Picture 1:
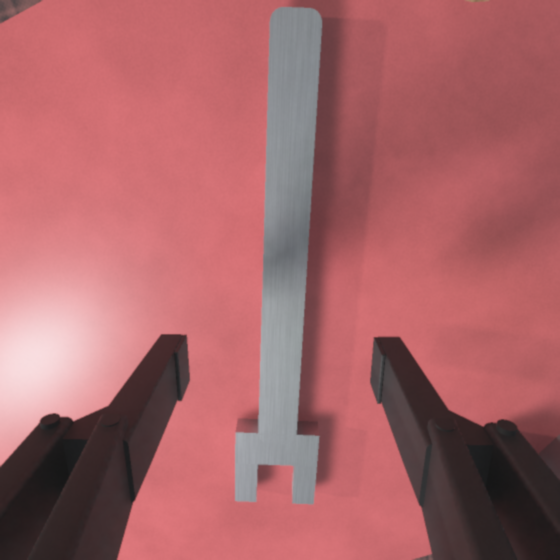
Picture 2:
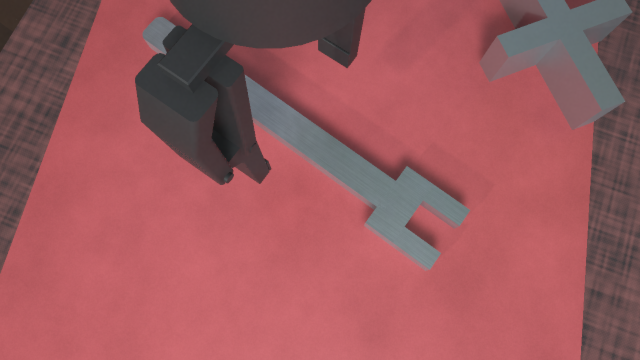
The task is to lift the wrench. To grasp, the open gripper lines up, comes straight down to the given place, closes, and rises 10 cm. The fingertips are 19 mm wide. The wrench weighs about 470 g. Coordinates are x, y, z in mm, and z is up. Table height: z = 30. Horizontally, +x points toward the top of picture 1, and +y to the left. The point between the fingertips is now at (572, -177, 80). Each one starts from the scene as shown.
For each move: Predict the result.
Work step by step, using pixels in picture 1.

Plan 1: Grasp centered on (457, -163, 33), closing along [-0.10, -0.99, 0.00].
Open fingertips: (196, 491) and (316, 502)
Their height above the table: 3 mm
Way in: clear.
The fingers overlap it by 9 mm from their tips.
Width at the pads: 42 mm
Once gripped, the pads press on it head-on.
Weight: about 470 g
Center of mass: (282, 319), 106 mm horizontally from the middle of where it's gripped
That's more twist than the pads can resist.
Answer: It swings in the fingers, since they grip too far from its center of mass.

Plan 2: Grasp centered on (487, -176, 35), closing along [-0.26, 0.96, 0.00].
Open fingertips: (217, 470) and (340, 444)
Their height above the table: 5 mm
Way in: clear.
The fingers overlap it by 6 mm from their tips.
Width at the pads: 50 mm
Once gripped, the pads press on it about 15° from head-on.
Weight: about 470 g
Center of mass: (282, 319), 81 mm horizontally from the middle of where it's gripped
That's more twist than the pads can resist.
Answer: It swings in the fingers, since they grip too far from its center of mass.

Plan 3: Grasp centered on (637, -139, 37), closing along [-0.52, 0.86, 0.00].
Open fingertips: (126, 213) and (259, 127)
Their height above the table: 7 mm
Way in: a finger hits the wrench at (271, 148).
Answer: A finger hits the wrench on the way in.

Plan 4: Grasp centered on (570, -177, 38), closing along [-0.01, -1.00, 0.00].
Open fingertips: (207, 317) and (352, 318)
Their height above the table: 8 mm
Way in: clear.
The fingers overlap it by 4 mm from their tips.
Width at the pads: 19 mm
Once gripped, the pads press on it head-on.
Weight: about 470 g
Center of mass: (282, 319), 2 mm horizontally from the middle of where it's gripped
The pads can hold that.
Answer: It's held firmly, and lifts cleanly.

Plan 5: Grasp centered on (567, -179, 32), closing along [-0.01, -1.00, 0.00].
Open fingertips: (213, 318) and (354, 319)
Their height above the table: 2 mm
Way in: clear.
The fingers overlap it by 9 mm from their tips.
Width at the pads: 19 mm
Once gripped, the pads press on it head-on.
Weight: about 470 g
Center of mass: (282, 319), 2 mm horizontally from the middle of where it's gripped
The pads can hold that.
Answer: It's held firmly, and lifts cleanly.

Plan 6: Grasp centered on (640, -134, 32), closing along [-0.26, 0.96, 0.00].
Open fingertips: (109, 187) and (259, 144)
Their height above the table: 2 mm
Way in: a finger hits the wrench at (266, 166).
Answer: A finger hits the wrench on the way in.
